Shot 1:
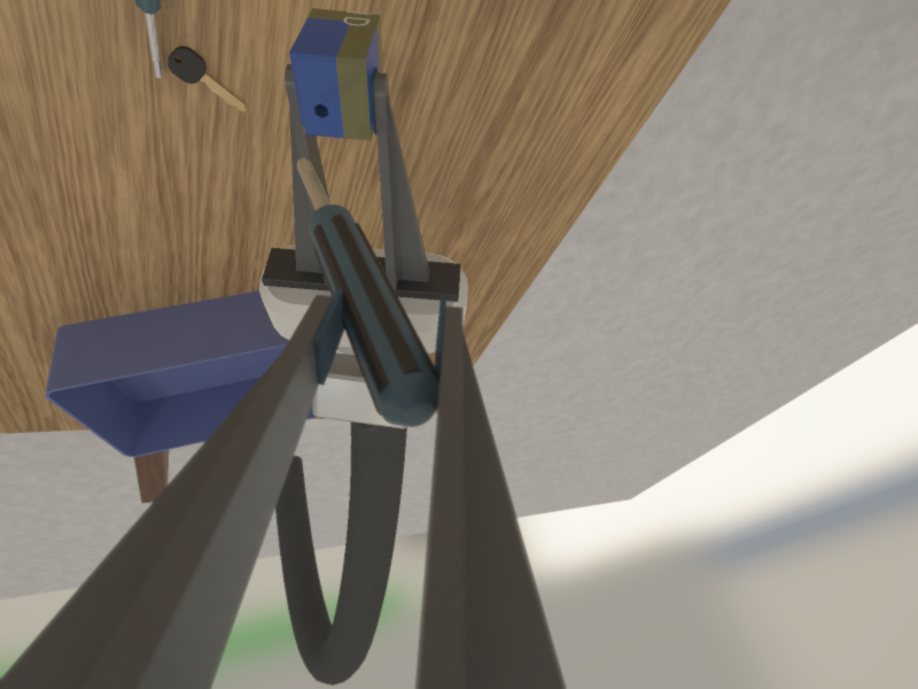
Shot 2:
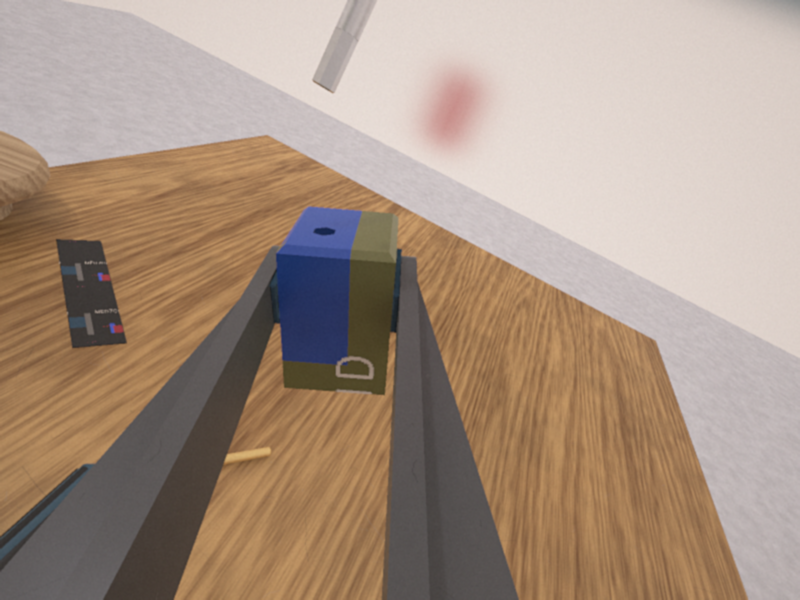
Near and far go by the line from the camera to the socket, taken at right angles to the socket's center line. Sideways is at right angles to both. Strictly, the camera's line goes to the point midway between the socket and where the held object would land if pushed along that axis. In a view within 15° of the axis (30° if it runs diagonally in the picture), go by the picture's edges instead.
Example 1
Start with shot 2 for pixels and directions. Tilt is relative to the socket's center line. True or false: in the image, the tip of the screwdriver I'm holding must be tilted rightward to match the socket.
True
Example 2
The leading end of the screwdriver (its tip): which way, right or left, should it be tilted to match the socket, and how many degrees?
Right, 26°
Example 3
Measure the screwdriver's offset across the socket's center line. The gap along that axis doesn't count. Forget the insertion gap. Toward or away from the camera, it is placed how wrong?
Too much toward the camera
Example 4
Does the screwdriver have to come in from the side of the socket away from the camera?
No
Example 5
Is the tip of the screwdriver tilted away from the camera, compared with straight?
No
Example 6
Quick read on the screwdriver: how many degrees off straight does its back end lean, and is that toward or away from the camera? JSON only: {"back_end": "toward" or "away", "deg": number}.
{"back_end": "away", "deg": 6}
